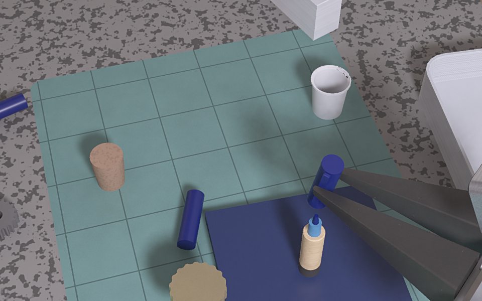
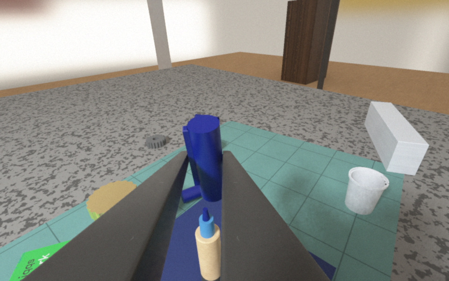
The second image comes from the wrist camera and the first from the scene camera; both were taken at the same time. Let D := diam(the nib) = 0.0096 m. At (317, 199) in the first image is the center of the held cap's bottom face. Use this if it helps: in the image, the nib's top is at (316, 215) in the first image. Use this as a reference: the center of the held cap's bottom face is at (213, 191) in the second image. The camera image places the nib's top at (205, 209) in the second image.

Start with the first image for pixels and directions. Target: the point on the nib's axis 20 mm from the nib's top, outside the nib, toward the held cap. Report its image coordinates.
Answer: (318, 198)
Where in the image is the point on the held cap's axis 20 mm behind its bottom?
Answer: (323, 185)
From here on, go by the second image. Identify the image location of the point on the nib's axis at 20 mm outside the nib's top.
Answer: (202, 182)
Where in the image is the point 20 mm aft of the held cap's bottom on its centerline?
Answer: (209, 167)
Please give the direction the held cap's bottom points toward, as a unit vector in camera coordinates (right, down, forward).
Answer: [0.07, 0.78, 0.62]
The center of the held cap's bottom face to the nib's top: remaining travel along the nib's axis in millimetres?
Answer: 9.9 mm
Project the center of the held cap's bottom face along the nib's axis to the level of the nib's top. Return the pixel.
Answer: (214, 204)
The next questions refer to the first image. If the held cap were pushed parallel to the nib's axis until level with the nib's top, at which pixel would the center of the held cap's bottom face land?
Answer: (316, 207)
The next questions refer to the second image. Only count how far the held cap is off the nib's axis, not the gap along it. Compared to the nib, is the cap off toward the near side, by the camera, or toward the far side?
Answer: Toward the far side, 2.6 mm.
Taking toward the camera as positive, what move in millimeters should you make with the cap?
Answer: 2.6 mm
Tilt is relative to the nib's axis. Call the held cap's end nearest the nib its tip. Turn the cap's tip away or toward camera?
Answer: toward
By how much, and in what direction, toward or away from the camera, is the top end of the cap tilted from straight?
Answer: 9° toward the camera
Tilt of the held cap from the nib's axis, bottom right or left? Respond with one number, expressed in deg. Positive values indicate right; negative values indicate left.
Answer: +3
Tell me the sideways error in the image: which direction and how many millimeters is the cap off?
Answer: Right, 5.8 mm
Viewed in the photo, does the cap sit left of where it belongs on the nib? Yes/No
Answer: No
